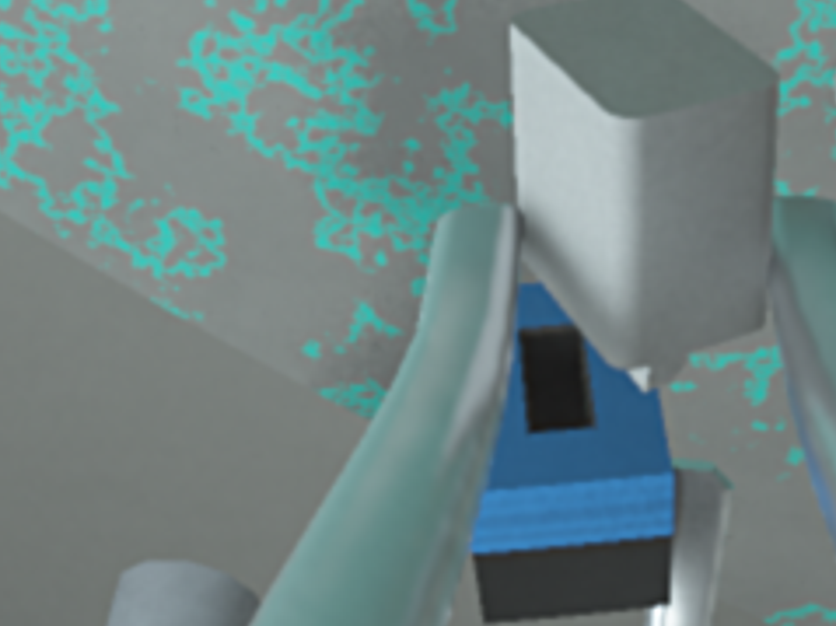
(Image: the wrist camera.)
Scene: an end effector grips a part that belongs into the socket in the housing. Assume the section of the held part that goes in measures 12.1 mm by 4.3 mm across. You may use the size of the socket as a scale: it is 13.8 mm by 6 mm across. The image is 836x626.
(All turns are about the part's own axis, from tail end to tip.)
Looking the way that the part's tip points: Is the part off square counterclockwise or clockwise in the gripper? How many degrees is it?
Counterclockwise, 26.7°
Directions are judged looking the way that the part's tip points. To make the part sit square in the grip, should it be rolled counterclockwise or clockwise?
Clockwise
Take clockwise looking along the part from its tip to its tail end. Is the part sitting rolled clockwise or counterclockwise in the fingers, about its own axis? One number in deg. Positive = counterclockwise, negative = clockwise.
-26.7
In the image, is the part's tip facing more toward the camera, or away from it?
Away
